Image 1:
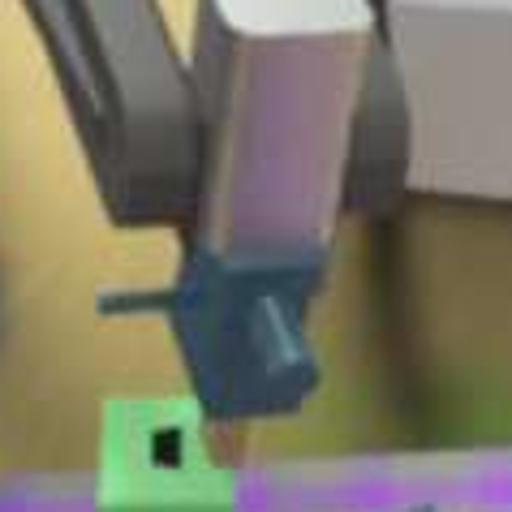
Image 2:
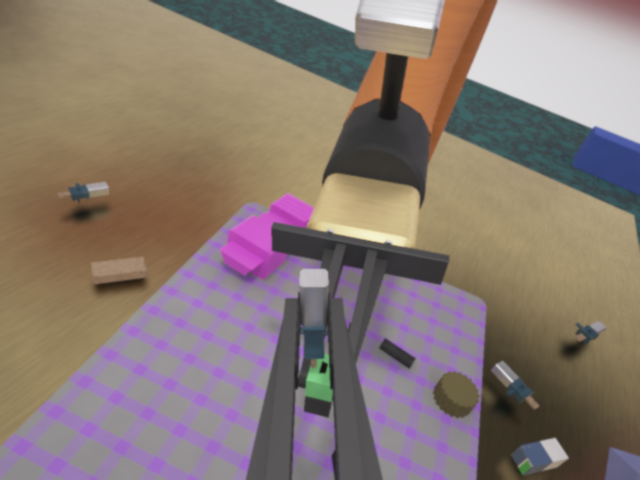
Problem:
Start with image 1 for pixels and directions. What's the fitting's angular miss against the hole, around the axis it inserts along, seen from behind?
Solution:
13 degrees counterclockwise
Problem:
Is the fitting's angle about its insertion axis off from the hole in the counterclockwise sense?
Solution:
Yes.
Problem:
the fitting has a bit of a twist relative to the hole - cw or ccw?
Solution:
ccw
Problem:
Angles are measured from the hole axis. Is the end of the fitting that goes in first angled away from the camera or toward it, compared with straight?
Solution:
away
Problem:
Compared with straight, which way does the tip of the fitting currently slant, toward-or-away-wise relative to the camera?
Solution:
Away from the camera
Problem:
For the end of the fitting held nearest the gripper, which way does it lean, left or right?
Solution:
right
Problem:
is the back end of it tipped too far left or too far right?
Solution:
right
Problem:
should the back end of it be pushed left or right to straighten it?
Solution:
left
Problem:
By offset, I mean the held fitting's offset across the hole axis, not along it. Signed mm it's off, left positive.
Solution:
-4.3 mm
